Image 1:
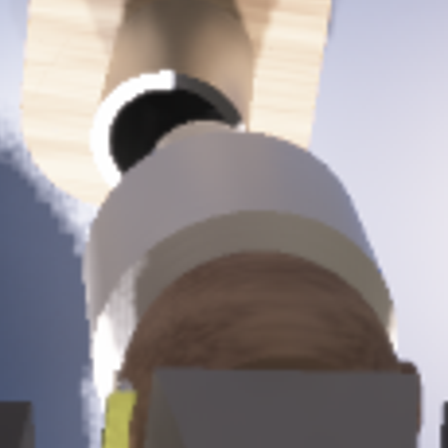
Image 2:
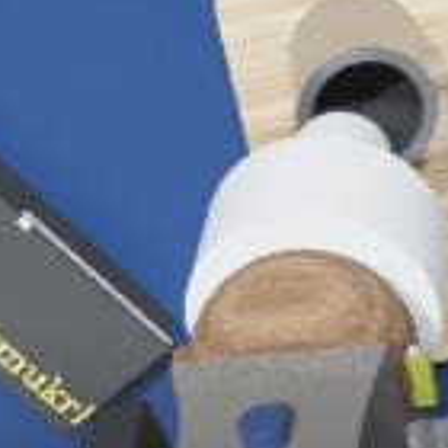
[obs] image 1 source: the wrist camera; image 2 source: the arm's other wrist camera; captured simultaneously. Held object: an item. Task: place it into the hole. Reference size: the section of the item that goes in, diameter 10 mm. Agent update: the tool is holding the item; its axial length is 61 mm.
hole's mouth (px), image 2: (367, 114)
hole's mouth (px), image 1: (169, 143)
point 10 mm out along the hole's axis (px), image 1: (159, 201)
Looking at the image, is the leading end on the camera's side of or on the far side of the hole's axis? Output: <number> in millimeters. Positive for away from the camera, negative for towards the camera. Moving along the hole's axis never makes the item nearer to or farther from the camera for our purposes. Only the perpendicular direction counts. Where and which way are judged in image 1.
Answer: -1.1
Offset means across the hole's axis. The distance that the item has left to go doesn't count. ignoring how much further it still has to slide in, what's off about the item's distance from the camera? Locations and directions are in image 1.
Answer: it's too close
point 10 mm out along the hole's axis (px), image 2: (376, 156)
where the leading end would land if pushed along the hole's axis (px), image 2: (338, 130)
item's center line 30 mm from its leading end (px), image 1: (251, 363)
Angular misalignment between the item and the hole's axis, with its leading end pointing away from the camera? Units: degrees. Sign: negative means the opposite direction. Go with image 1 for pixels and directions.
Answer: +5
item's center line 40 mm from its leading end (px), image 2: (296, 408)
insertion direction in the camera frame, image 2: [-0.02, -0.57, 0.82]
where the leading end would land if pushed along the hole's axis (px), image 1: (205, 137)
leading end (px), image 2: (342, 153)
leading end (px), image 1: (201, 168)
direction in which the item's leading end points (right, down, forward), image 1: [-0.14, -0.26, 0.96]
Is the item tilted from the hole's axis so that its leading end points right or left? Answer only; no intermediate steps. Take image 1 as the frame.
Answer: left
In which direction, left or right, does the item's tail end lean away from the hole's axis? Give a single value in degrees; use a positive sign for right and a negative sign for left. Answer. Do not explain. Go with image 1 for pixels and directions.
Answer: +11
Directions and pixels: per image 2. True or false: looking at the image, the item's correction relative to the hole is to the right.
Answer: True
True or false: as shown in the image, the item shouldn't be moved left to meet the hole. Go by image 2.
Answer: True
